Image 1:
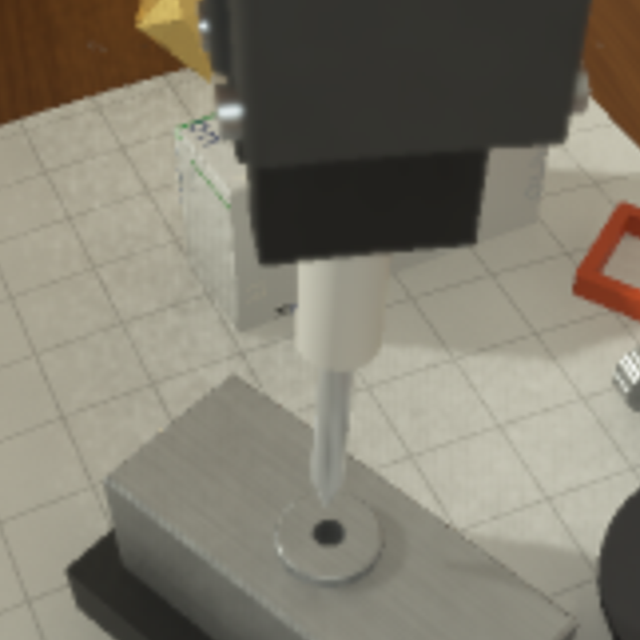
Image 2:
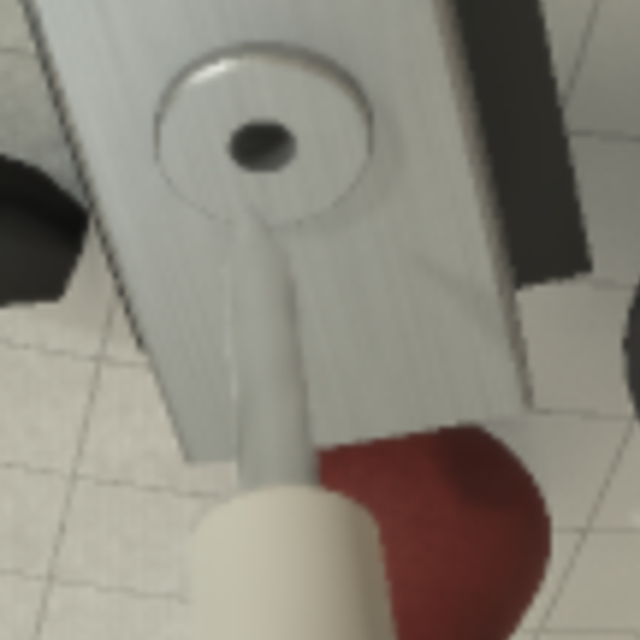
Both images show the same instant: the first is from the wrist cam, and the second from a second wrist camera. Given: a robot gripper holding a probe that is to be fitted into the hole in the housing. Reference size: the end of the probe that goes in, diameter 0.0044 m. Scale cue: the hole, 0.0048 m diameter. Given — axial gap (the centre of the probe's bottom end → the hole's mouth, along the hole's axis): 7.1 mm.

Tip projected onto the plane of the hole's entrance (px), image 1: (326, 536)
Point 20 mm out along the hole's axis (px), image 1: (328, 444)
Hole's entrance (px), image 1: (329, 533)
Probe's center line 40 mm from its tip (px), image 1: (342, 289)
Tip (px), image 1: (325, 506)
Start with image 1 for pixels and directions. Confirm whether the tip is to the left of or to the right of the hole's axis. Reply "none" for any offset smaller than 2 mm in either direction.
none
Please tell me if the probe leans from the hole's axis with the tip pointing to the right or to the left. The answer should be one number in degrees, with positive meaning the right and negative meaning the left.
-2.9
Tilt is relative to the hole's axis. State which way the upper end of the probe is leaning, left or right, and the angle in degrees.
Right, 2.9 degrees
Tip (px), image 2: (252, 209)
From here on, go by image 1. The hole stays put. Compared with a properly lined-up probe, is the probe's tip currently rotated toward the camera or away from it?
The tip is rotated 2.3° toward the camera.
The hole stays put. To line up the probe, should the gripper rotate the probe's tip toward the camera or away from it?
Rotate the tip 2.3° away from the camera.
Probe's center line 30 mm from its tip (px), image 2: (282, 525)
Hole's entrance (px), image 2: (263, 147)
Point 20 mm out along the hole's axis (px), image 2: (261, 329)
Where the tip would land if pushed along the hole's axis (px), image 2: (253, 149)
